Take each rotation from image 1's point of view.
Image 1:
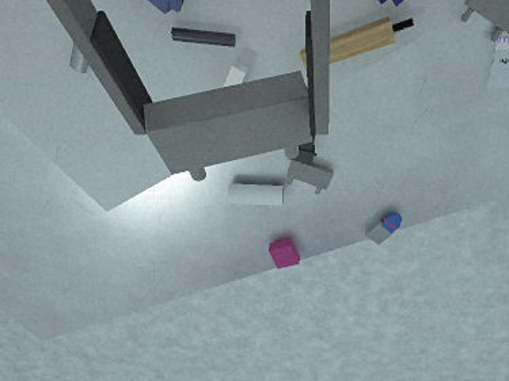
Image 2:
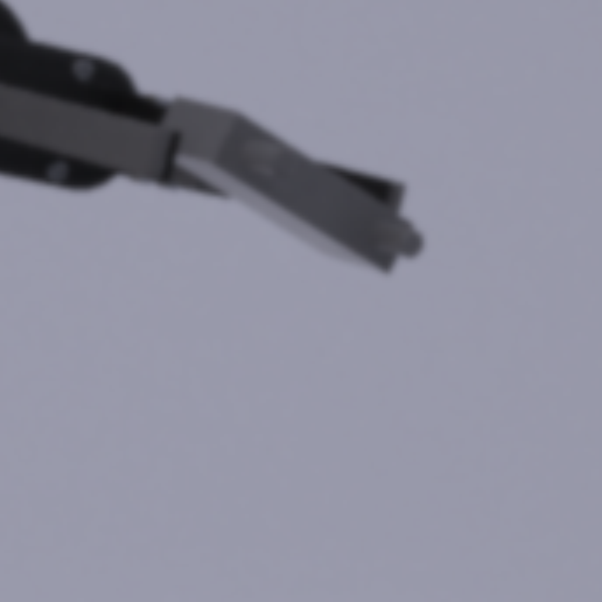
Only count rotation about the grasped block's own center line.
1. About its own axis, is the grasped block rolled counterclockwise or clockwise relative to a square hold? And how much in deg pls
counterclockwise, 16 degrees

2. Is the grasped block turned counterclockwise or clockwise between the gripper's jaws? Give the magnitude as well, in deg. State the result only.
counterclockwise, 16 degrees
